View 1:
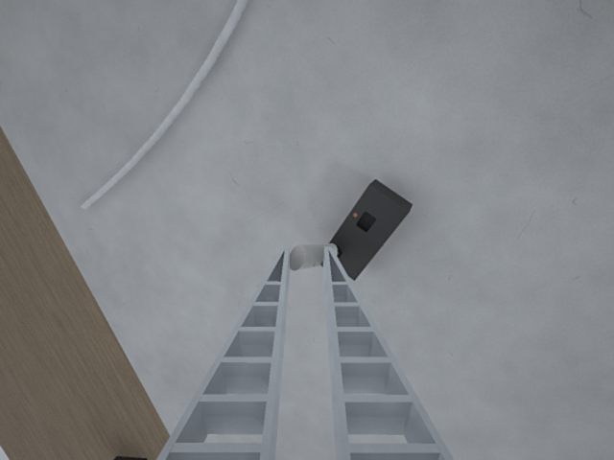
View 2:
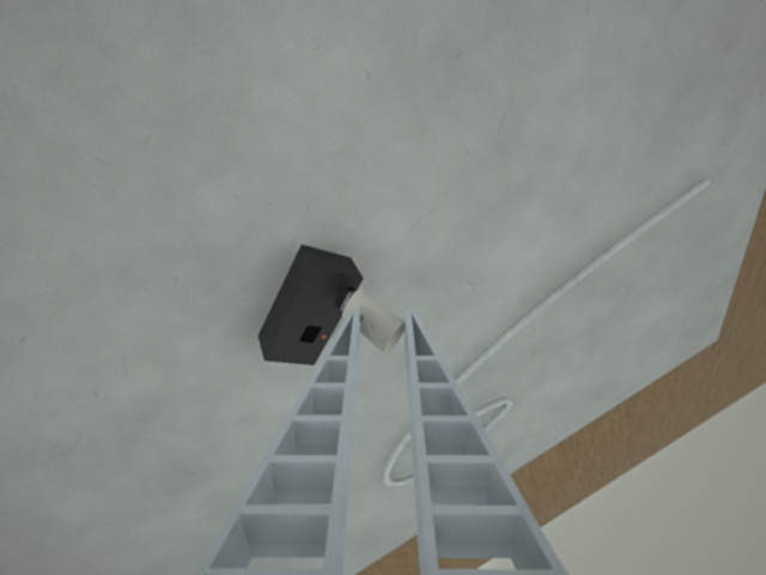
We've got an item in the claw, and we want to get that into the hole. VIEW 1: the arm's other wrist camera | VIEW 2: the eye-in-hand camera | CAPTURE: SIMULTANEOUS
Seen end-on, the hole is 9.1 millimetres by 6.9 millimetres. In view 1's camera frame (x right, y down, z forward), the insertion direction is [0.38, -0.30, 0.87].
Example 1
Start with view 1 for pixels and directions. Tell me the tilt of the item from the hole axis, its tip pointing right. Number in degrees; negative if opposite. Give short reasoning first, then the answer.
Tip at (335, 254)
20 mm back along its center line: (308, 256)
If it were straight, that would be at (323, 269)
The difference has a component of 16.7 px left
At about 1.95 px/mm, that's 16.7 / 1.95 = 8.6 mm
Its tail end leans asin(8.6 / 20) = 25° that way, so its tip points right
Answer: +25
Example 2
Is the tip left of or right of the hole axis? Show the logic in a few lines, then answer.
Tip at (335, 254), hole at (365, 222)
Gap along the axis ≈ 2.6 mm
Pushed straight in, it lands at (337, 252)
Its miss has a component of 27.0 px left
Scale that way ≈ 1.88 px/mm
Offset = 27.0 / 1.88 = 14.4 mm
Answer: Left
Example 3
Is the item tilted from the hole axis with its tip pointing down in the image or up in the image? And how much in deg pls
Down, 12°
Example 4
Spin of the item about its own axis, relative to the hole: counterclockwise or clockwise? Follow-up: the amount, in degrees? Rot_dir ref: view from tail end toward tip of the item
Clockwise, 2°
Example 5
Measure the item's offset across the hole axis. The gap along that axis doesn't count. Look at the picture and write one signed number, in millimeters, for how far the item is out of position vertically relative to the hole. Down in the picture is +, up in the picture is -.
+18.8 mm
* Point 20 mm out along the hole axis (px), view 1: (355, 234)
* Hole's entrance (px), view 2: (310, 334)
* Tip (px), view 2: (342, 295)
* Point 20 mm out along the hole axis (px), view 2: (324, 369)
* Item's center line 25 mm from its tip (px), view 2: (389, 334)
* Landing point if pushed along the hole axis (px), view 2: (340, 291)
